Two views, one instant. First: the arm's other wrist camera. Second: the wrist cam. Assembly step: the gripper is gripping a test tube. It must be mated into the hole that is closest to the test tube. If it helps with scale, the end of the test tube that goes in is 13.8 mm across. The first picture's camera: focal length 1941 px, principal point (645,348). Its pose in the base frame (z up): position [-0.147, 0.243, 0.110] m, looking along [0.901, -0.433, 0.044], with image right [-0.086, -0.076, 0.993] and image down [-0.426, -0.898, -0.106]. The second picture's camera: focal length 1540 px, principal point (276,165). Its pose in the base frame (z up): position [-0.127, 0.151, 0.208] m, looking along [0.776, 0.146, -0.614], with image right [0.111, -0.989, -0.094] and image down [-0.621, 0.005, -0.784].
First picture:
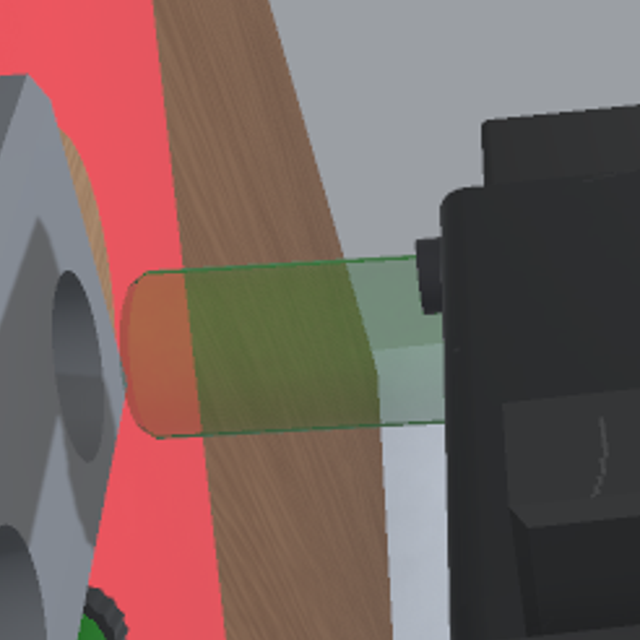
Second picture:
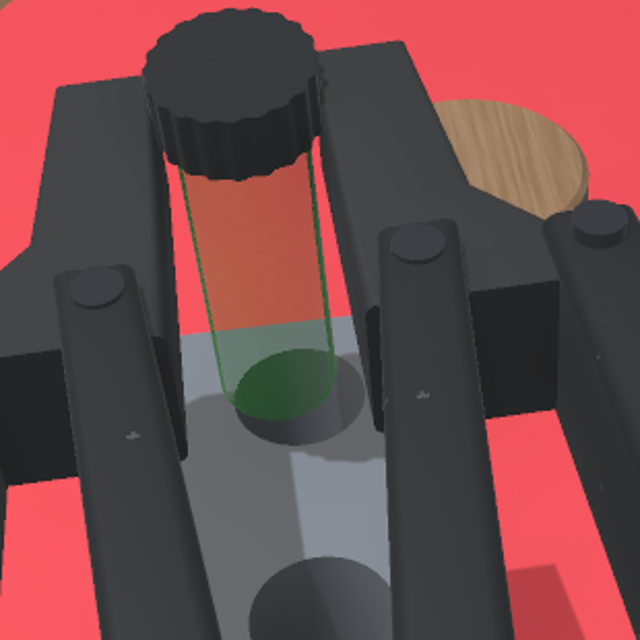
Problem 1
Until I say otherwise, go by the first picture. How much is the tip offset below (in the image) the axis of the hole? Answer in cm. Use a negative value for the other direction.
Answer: -0.03
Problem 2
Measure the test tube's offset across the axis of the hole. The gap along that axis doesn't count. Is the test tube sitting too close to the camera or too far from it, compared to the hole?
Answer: Too close
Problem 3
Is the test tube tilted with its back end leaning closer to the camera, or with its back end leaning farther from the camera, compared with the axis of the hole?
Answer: closer
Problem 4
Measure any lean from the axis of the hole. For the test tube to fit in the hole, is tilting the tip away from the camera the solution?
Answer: No
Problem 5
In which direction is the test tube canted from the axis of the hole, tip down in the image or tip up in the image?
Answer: up
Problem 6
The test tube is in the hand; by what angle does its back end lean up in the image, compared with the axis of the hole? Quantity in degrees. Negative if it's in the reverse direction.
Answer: -3
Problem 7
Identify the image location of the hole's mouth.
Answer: (79,366)
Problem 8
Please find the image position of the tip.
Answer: (143,355)
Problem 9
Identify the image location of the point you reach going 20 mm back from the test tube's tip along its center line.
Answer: (387,341)
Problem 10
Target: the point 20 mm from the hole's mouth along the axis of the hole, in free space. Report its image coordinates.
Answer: (320,340)
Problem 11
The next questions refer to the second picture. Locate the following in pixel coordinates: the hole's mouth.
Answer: (299,395)
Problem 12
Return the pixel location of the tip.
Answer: (279,377)
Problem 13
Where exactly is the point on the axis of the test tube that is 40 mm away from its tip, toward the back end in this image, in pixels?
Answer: (240,129)
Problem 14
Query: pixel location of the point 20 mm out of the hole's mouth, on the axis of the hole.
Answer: (284,273)
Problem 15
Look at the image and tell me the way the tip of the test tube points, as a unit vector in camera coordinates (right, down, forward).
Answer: [0.10, 0.72, 0.69]
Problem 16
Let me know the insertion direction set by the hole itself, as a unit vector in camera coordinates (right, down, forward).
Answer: [0.09, 0.78, 0.61]
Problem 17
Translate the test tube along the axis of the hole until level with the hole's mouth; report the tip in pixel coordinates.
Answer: (283,412)
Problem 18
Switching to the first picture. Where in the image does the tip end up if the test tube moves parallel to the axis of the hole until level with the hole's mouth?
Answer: (69,363)
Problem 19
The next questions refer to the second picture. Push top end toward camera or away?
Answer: away
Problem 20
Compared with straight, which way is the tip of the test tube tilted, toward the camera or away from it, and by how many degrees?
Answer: Away from the camera, 6°
